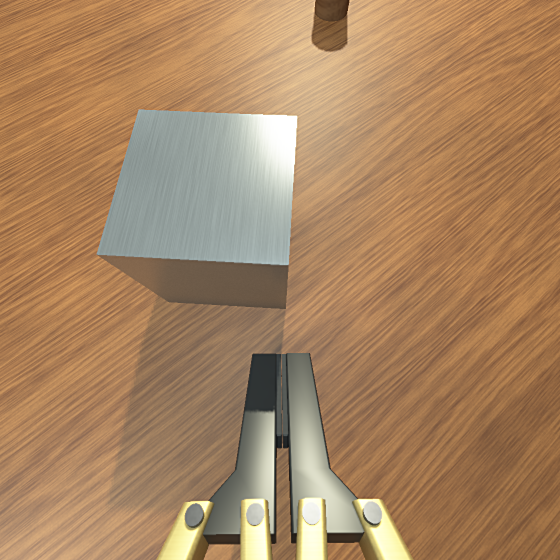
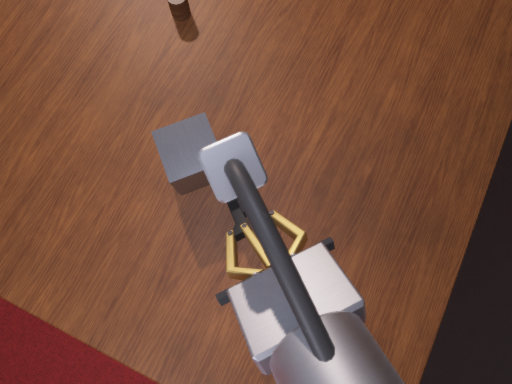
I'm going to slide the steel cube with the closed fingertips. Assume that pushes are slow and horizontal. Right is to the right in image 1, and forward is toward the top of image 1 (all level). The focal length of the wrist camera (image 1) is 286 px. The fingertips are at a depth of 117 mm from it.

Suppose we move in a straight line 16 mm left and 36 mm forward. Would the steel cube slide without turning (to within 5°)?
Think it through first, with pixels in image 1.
The push goes from (281, 360) to (244, 278).
In image 1, it goes mostly up.
The center of mass is at (222, 223). Projected to the push's height, it's at (230, 243).
The push's line passes through the center of mass.
Pushing up, through the center of mass, slides it with almost no turn.
Answer: Yes
